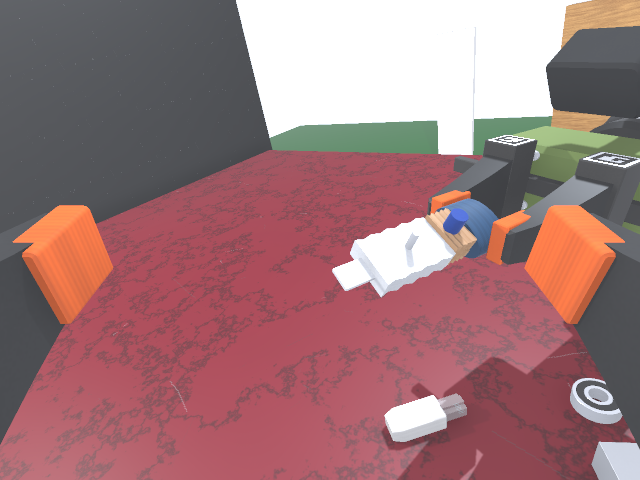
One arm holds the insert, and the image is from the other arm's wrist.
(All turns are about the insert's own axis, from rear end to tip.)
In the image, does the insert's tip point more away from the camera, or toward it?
Toward
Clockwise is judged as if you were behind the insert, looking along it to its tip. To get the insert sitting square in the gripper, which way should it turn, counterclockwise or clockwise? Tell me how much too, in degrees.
25° clockwise
